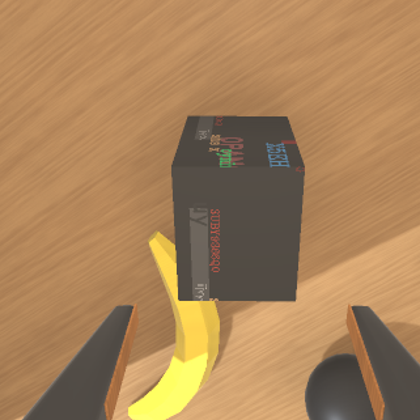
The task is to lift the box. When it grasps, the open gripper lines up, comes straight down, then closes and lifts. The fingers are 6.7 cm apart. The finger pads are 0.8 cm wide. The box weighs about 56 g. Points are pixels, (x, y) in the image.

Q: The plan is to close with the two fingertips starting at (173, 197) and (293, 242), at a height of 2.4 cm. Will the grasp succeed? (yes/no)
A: yes
